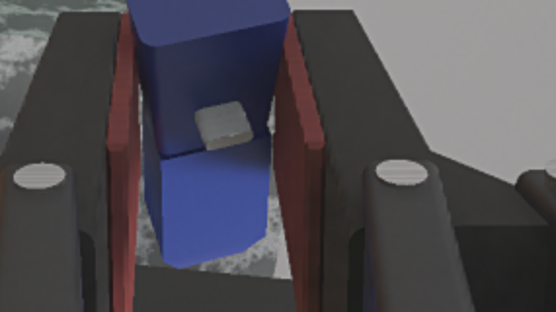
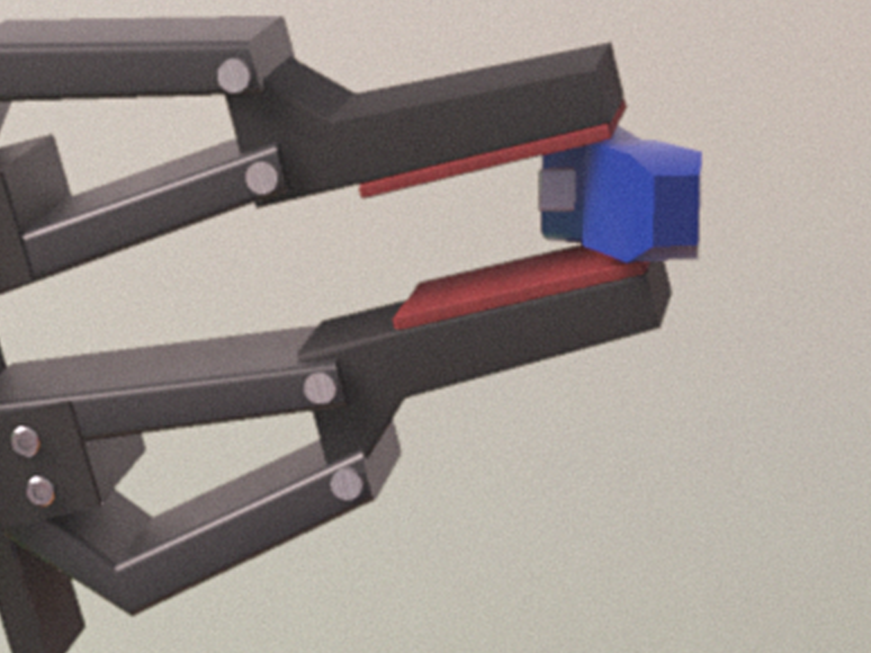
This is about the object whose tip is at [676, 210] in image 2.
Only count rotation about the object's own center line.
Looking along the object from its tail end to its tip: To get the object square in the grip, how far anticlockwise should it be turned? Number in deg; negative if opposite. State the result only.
-15
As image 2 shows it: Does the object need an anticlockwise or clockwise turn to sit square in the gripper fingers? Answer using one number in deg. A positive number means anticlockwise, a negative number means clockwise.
15
